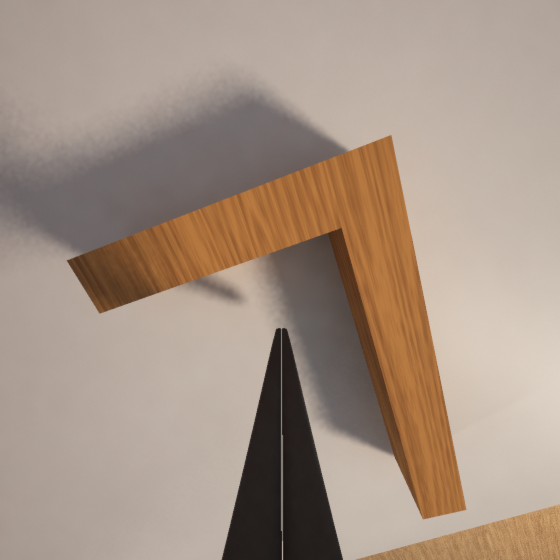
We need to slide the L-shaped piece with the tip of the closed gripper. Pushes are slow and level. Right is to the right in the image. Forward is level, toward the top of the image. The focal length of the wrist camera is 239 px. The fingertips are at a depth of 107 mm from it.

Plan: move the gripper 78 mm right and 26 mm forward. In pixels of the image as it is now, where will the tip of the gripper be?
(469, 277)

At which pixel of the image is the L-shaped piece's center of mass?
(336, 316)

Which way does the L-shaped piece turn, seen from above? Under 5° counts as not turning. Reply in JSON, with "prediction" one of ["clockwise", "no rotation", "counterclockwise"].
{"prediction": "no rotation"}

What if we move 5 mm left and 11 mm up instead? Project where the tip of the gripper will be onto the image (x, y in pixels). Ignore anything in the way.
(269, 346)
